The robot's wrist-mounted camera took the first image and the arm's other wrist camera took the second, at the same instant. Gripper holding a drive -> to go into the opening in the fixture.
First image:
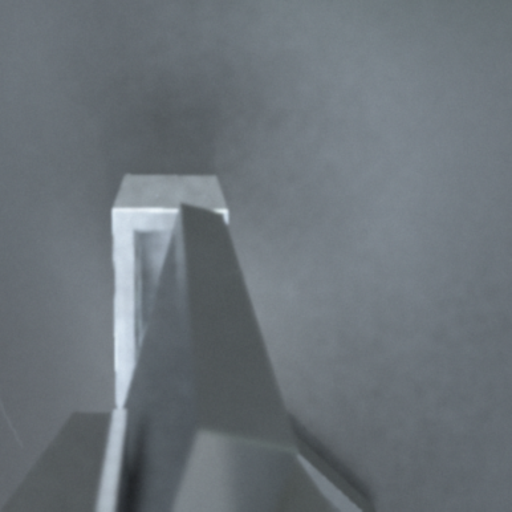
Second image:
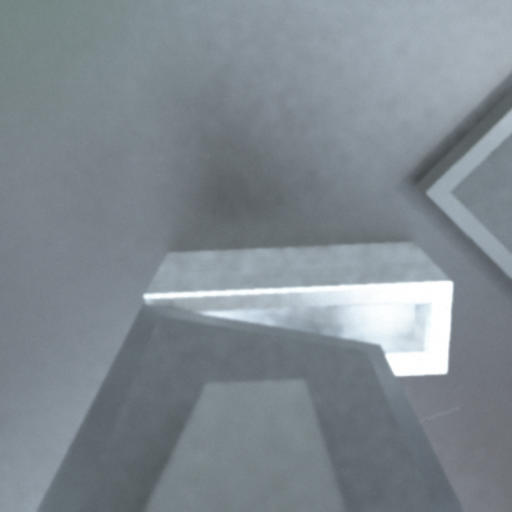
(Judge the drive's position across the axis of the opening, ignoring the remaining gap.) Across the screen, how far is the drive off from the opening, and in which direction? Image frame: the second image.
10.4 mm to the left

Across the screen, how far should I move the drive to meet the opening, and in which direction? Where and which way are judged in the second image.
10.4 mm to the right

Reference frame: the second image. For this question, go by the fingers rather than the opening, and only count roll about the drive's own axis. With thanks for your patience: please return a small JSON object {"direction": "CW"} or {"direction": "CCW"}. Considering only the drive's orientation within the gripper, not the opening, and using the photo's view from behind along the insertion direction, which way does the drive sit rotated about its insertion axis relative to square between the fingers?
{"direction": "CW"}

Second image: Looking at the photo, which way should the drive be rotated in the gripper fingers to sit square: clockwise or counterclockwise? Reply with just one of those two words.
counterclockwise

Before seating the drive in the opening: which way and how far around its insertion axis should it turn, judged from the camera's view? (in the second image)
counterclockwise 14°

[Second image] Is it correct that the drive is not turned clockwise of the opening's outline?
No
